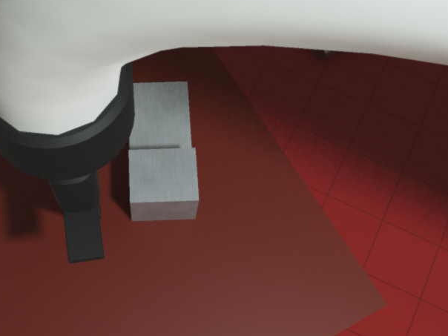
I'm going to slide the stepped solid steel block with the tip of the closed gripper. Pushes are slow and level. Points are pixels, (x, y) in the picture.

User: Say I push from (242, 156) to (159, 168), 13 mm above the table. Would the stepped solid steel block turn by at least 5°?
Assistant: No.
